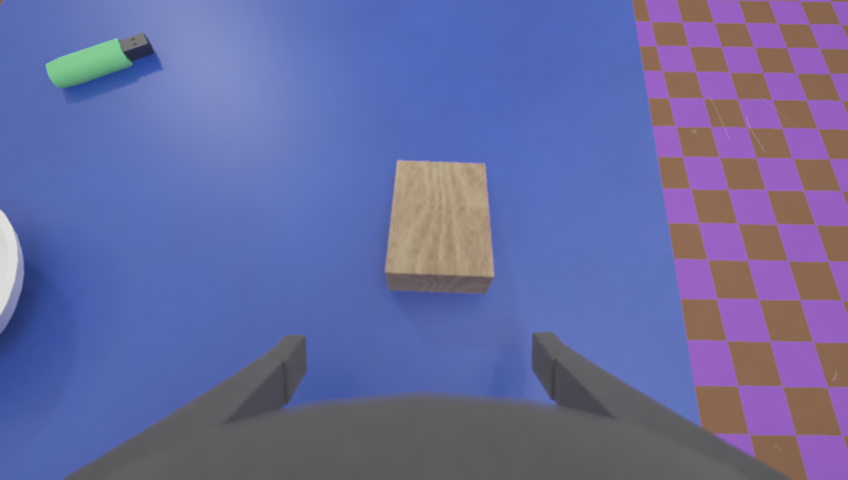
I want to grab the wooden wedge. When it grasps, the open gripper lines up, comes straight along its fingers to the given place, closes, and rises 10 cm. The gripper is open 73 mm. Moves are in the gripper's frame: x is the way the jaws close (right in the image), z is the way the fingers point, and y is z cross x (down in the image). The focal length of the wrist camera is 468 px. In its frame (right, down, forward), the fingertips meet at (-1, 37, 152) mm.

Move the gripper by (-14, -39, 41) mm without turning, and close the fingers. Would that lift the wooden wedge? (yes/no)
no

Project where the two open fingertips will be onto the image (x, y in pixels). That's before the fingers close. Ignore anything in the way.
(291, 223) and (473, 222)
